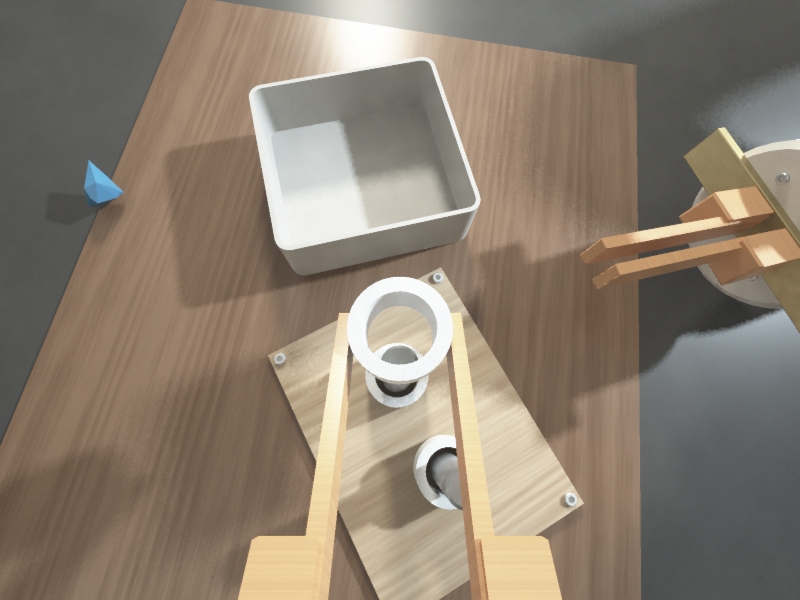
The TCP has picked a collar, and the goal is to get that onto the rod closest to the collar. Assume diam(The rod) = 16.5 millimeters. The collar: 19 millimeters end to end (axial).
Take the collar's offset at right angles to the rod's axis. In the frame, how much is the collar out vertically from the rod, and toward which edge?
6.6 mm, toward the top edge

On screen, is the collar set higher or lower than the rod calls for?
higher

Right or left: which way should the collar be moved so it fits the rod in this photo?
right

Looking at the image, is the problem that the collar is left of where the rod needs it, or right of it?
It's left of it.
